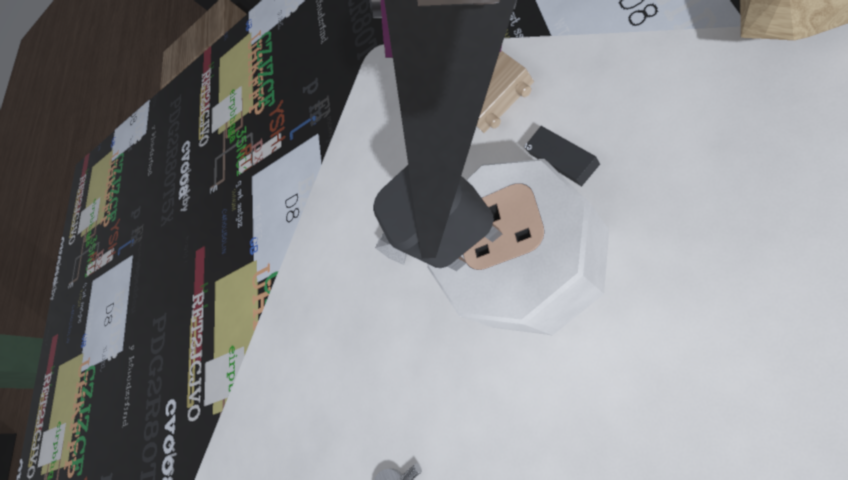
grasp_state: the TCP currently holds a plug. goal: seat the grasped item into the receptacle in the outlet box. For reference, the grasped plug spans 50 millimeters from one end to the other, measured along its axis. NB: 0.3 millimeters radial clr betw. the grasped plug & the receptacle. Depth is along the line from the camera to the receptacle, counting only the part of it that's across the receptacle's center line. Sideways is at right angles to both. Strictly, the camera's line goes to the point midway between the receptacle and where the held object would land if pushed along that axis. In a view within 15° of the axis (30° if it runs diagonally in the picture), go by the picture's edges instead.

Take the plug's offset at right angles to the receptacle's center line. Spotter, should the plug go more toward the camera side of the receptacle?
Yes
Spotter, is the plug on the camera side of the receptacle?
No
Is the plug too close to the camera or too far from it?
Too far
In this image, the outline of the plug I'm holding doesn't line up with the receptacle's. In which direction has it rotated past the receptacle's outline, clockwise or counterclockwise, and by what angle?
Counterclockwise, 19°.
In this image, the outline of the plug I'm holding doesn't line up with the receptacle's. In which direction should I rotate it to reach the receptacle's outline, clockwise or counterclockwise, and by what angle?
Clockwise, 19°.
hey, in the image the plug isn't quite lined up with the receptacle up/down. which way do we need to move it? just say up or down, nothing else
up
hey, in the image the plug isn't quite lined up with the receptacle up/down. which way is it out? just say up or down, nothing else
down
